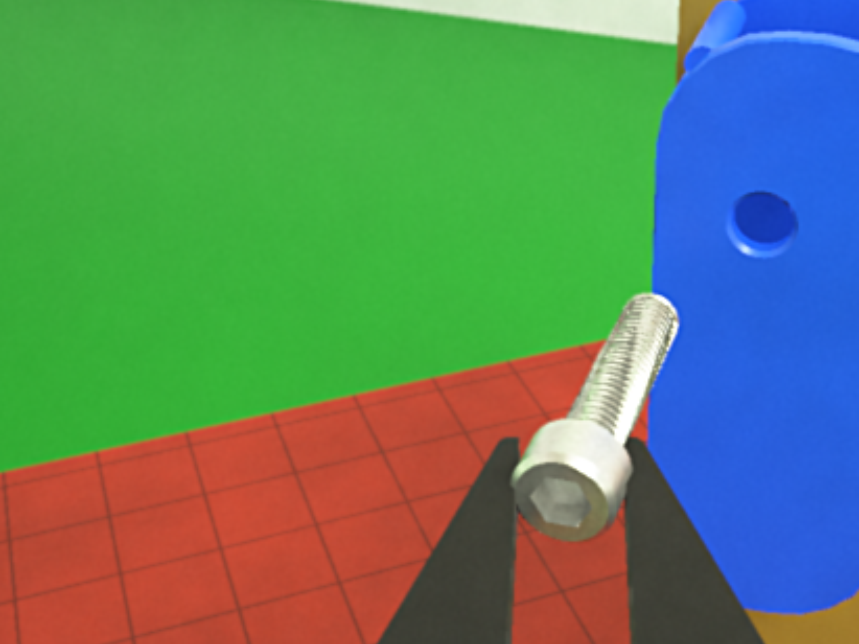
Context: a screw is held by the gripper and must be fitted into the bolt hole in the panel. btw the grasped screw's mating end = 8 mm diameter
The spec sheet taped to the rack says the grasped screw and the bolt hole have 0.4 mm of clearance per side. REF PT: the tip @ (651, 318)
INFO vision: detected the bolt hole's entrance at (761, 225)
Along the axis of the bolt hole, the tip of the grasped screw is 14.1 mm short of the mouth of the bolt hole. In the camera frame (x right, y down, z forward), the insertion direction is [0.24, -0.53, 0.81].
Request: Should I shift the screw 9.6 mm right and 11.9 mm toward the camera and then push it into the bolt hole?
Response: Yes. It's already straight, so go ahead.
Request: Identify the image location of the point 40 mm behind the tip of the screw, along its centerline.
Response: (566, 490)
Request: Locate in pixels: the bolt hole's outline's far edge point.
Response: (751, 250)
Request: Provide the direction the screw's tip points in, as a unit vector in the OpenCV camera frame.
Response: [0.27, -0.53, 0.81]
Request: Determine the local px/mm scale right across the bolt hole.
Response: 7.2
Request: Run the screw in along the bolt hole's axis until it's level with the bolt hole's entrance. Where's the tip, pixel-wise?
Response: (671, 270)
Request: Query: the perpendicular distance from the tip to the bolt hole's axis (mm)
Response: 15.3 mm
